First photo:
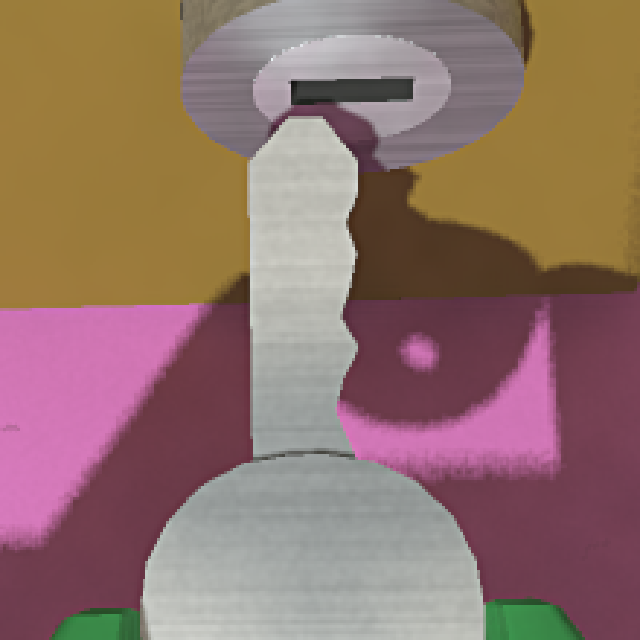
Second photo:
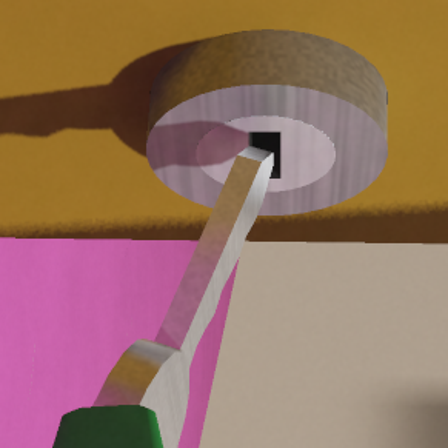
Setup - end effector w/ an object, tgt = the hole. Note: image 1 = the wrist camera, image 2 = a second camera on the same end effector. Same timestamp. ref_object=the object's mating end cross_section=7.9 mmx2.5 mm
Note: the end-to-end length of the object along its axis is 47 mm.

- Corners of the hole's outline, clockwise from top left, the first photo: (290, 80), (414, 76), (412, 100), (291, 104)
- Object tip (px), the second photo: (261, 155)
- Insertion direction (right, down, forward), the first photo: [-0.01, -0.95, 0.32]
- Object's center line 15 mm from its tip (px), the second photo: (204, 284)
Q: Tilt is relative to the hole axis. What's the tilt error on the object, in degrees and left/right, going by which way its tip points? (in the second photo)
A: 18° right
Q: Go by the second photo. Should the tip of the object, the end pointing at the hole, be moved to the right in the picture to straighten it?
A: No
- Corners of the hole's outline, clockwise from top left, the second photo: (248, 131), (281, 131), (281, 178), (250, 178)
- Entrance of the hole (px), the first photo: (351, 90)
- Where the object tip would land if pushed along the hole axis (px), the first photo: (304, 94)
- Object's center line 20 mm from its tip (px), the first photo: (308, 407)
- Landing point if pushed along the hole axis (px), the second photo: (261, 137)
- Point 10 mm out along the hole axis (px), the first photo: (356, 219)
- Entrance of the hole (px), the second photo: (265, 155)
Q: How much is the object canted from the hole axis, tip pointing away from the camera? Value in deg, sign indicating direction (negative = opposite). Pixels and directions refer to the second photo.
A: 0
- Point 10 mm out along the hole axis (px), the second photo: (261, 243)
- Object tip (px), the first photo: (305, 121)
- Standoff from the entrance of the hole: 2.2 mm
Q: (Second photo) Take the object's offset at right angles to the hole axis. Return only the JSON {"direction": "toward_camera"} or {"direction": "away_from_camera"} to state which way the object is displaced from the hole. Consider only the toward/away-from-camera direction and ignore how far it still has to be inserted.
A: {"direction": "toward_camera"}
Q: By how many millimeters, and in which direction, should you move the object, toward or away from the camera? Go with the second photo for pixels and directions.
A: 3.3 mm away from the camera
